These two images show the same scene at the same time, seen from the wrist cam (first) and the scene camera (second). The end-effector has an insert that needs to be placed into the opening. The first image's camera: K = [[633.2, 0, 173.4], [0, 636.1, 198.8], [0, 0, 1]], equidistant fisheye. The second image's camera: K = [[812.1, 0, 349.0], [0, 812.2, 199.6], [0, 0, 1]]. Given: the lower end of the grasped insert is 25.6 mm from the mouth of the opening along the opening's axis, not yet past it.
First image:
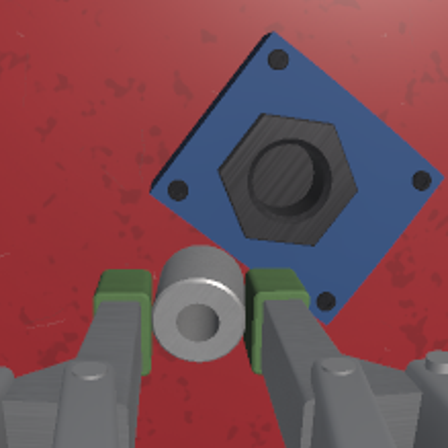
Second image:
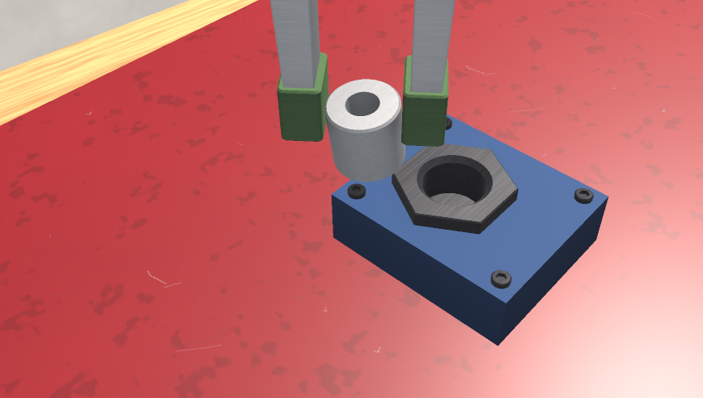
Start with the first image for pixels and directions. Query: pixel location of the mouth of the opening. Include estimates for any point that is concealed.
[290, 181]
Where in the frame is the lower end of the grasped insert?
[201, 284]
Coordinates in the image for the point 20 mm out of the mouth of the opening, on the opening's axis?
[306, 195]
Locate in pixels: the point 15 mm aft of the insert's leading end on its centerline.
[198, 315]
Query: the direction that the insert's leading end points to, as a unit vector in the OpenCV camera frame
[0.08, -0.29, 0.95]
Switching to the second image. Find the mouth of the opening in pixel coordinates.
[454, 179]
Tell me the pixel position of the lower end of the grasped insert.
[369, 154]
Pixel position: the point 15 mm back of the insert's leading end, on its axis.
[363, 113]
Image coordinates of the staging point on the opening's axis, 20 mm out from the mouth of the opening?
[459, 128]
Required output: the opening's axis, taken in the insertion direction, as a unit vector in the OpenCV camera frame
[0.02, 0.72, 0.70]
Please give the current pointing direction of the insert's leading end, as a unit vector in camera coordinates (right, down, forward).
[0.11, 0.64, 0.76]
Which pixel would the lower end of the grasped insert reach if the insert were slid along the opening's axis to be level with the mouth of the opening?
[369, 221]
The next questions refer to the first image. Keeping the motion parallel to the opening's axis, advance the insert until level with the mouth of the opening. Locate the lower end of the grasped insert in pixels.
[196, 254]
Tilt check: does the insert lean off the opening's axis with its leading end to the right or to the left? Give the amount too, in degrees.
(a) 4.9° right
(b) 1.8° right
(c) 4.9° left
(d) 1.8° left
a
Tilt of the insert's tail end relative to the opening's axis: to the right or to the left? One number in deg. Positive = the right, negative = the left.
-4.9
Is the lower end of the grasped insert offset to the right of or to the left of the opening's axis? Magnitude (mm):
left, 24.5 mm
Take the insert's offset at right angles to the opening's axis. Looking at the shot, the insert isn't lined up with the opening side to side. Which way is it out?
Left
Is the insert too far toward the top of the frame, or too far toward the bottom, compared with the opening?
Too far toward the bottom
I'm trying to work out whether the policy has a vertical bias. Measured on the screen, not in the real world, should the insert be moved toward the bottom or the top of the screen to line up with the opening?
Top
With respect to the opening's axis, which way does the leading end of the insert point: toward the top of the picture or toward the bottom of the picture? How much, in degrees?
up, 6.3°
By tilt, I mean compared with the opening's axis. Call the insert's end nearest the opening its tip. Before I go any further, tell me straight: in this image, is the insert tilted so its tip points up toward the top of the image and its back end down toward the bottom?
Yes
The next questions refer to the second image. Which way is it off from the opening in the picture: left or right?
Left
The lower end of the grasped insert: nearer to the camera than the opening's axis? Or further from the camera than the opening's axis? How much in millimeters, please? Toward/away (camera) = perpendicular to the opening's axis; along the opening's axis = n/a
nearer, 19.6 mm
